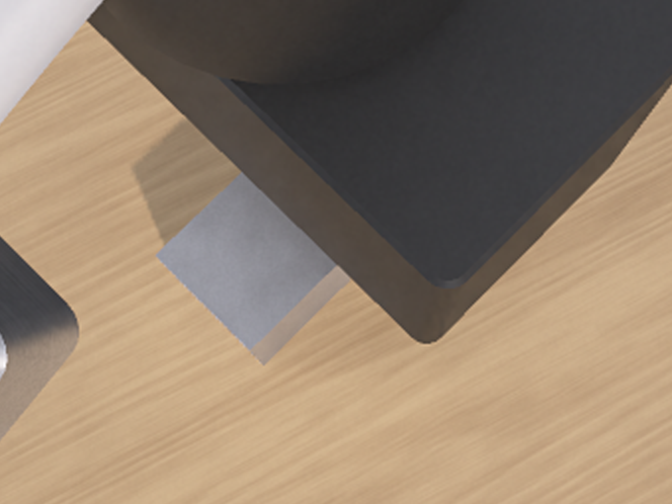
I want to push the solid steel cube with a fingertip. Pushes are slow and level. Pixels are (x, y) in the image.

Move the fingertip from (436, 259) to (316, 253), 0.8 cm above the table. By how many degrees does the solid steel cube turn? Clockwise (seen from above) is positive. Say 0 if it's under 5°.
0
